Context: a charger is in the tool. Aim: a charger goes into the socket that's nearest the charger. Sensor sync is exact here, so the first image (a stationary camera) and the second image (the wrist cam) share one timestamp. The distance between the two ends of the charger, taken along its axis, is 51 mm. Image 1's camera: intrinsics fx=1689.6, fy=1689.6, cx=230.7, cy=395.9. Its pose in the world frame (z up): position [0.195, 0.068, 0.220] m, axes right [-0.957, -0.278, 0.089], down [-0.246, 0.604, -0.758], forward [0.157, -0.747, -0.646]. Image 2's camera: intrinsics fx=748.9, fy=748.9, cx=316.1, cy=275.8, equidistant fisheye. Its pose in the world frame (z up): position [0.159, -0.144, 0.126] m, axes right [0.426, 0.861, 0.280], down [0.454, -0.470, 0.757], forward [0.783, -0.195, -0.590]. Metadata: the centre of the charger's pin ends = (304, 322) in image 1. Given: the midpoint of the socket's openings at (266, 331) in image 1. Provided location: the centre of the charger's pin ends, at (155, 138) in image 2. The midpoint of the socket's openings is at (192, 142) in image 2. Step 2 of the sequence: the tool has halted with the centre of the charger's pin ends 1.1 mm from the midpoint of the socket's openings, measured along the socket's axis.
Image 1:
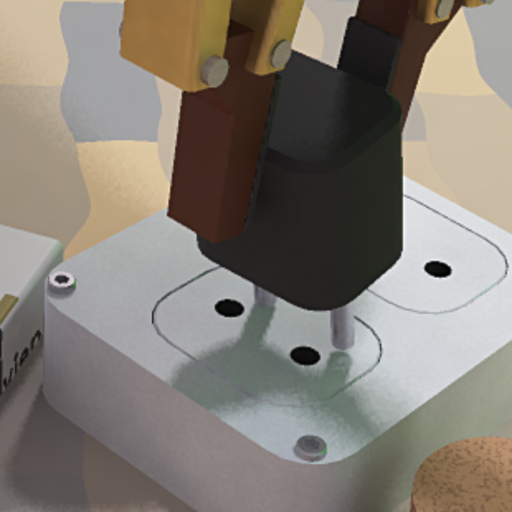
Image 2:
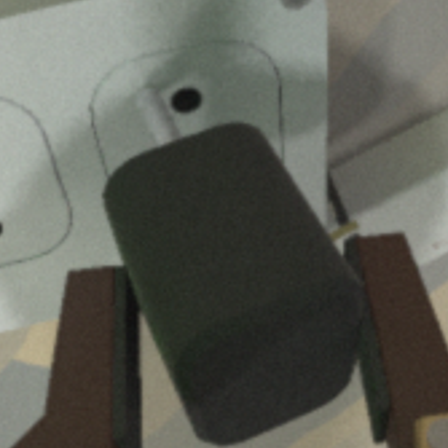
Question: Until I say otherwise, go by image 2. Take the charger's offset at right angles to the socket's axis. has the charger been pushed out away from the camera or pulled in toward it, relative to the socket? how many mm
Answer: pulled in toward the camera, 3.8 mm

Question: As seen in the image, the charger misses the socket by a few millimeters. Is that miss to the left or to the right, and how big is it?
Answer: To the left, 6.3 mm

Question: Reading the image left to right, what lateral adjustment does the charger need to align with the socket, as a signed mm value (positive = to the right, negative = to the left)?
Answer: +6.3 mm

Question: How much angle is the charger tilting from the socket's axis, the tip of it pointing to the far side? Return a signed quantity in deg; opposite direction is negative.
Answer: -4

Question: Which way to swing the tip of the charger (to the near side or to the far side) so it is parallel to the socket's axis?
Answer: Far side

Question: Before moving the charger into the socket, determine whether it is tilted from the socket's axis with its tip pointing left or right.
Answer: Left

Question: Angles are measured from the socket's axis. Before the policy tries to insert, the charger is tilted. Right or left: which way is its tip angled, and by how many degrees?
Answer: Left, 10 degrees
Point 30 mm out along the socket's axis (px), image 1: (284, 198)
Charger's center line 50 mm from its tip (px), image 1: (290, 104)
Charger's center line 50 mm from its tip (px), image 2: (276, 373)
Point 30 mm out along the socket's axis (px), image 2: (226, 269)
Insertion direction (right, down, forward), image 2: [-0.28, -0.76, 0.59]
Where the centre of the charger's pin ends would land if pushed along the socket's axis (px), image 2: (154, 134)
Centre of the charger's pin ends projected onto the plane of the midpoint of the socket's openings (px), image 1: (303, 326)

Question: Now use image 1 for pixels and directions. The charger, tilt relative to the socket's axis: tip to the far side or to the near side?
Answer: Far side

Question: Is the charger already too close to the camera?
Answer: No

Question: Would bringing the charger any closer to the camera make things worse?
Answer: No
